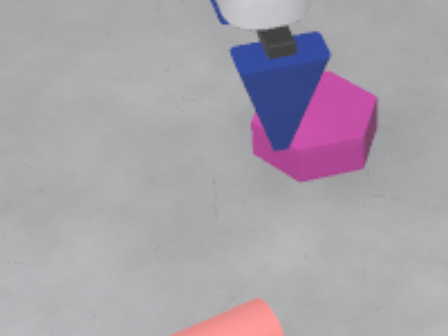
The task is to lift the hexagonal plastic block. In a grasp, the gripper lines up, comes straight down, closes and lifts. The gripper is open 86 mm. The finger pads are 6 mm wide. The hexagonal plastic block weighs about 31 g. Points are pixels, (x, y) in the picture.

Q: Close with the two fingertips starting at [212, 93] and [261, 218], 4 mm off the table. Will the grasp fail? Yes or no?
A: Yes
